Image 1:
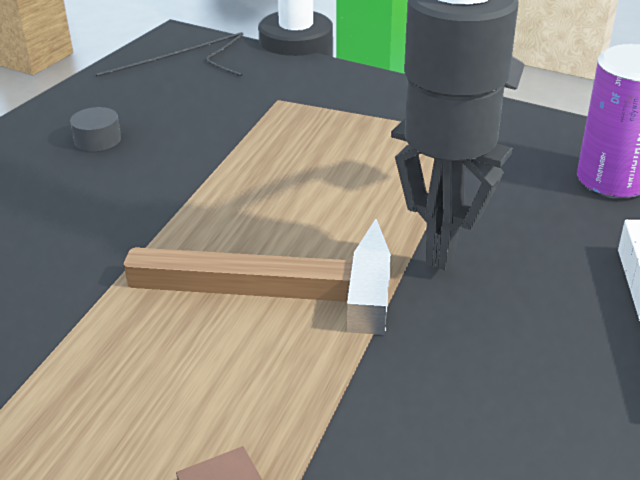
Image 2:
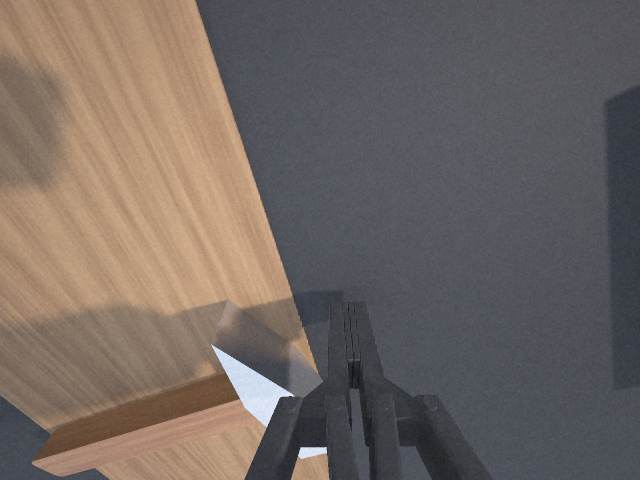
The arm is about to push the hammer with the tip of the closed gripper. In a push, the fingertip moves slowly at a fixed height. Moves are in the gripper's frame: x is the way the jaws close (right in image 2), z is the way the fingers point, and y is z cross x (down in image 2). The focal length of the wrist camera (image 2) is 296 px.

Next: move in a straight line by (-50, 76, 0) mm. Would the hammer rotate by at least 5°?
No.
